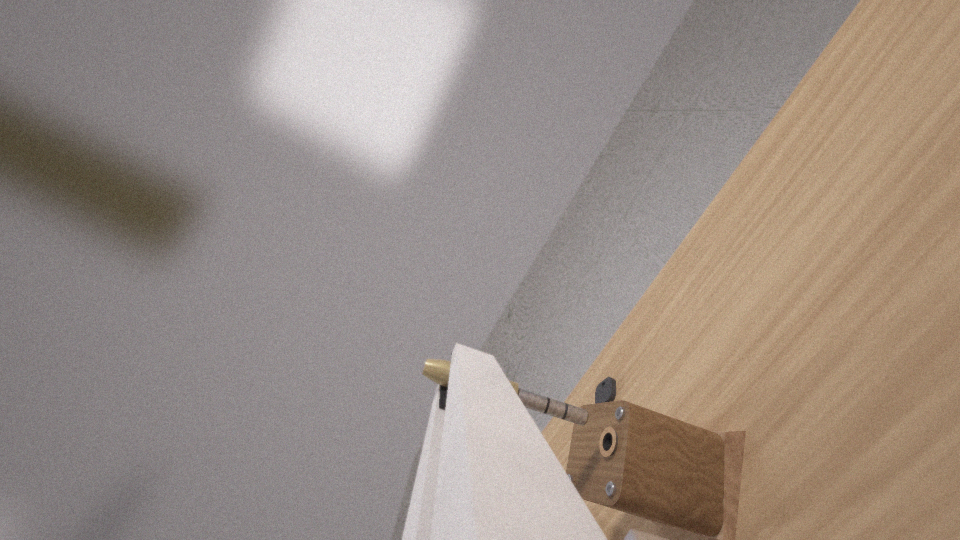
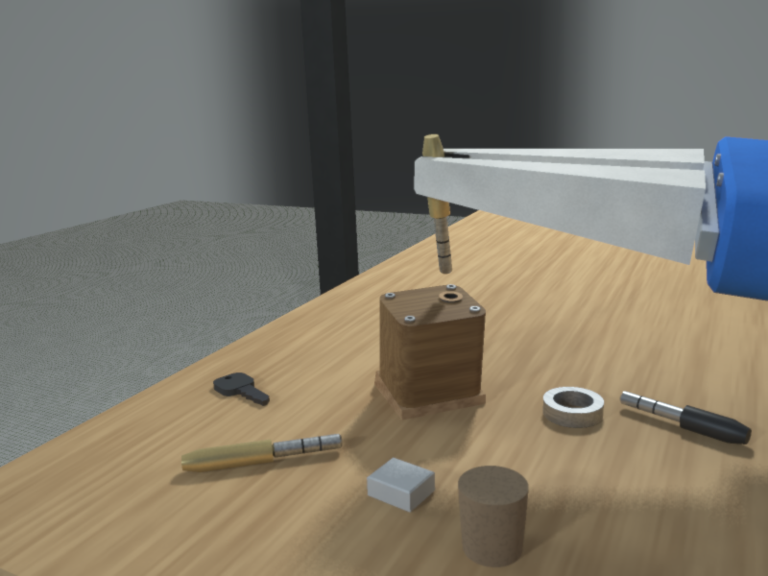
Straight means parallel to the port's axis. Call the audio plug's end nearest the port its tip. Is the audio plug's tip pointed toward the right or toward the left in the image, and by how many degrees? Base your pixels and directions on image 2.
Toward the right, 8°
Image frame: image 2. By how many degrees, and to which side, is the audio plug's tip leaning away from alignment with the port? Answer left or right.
8 degrees, right
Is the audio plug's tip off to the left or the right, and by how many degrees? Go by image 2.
The right, 8°
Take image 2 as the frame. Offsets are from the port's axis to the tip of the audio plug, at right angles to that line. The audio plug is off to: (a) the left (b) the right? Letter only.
a
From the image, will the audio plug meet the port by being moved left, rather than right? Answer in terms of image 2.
No
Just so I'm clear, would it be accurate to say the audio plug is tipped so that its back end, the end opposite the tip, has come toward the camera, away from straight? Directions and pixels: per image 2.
Yes
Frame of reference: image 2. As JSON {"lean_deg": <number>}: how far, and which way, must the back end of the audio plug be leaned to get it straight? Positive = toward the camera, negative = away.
{"lean_deg": -3}
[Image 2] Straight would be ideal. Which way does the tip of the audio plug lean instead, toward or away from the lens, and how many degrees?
Away from the lens, 3°
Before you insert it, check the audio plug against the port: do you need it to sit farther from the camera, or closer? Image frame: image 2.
Closer
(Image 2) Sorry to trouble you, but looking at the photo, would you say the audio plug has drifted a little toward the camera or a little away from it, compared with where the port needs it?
away
